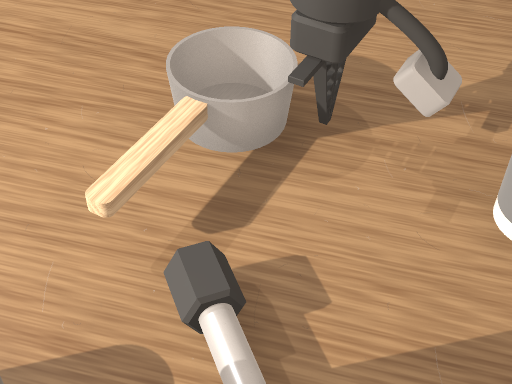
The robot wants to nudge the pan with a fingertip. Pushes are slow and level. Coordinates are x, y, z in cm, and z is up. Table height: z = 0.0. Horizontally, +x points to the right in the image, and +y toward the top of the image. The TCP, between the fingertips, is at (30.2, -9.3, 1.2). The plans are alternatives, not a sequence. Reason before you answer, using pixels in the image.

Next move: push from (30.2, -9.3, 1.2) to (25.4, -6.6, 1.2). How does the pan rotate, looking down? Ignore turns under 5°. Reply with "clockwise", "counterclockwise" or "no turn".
Center of mass: (225, 101)
Path: (324, 120) to (268, 101)
Looking along the push, its line passes 3.3 cm right of the center of mass.
Pushing on the right turns it counterclockwise.
Answer: counterclockwise

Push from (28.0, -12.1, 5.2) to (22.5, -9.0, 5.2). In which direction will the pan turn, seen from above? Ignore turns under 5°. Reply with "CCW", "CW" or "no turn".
Center of mass: (225, 101)
Path: (303, 104) to (236, 81)
Looking along the push, its line passes 0.2 cm left of the center of mass.
That leaves almost no lever to turn it.
Answer: no turn

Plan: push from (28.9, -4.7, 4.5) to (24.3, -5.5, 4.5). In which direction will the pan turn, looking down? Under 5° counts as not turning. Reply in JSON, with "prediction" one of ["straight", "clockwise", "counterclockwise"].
Center of mass: (225, 101)
Path: (308, 58) to (257, 63)
Looking along the push, its line passes 2.1 cm right of the center of mass.
Pushing on the right turns it counterclockwise.
Answer: {"prediction": "counterclockwise"}

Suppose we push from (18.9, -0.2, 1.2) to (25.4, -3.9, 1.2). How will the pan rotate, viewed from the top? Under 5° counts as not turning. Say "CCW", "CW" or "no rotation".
Center of mass: (225, 101)
Path: (201, 60) to (268, 84)
Looking along the push, its line passes 5.6 cm left of the center of mass.
Pushing on the left turns it clockwise.
Answer: CW

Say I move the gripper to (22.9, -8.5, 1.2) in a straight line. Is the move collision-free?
Path of the gripper's tip: (324, 120) to (241, 114)
Height above the table: 1.2 cm to 1.2 cm
After 2.4 cm, a finger hits the pan at (293, 68).
Answer: No.
